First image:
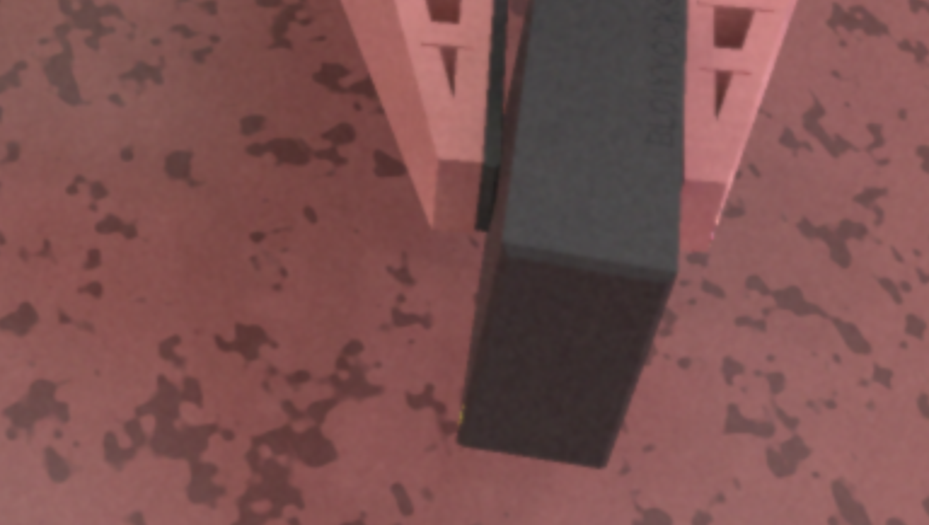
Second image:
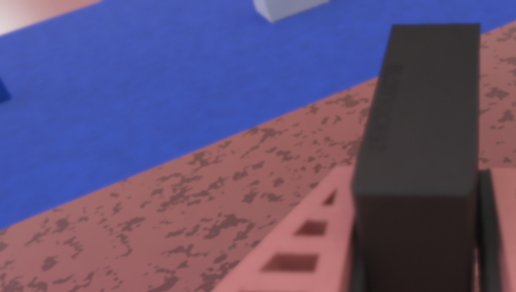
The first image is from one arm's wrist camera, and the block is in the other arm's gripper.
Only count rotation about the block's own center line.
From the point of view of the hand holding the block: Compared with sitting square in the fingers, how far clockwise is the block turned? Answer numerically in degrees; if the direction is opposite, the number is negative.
-3
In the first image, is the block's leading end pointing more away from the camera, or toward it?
Toward
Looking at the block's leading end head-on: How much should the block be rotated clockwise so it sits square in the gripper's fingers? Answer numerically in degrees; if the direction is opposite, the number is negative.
-3
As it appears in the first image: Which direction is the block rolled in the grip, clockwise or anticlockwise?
Clockwise
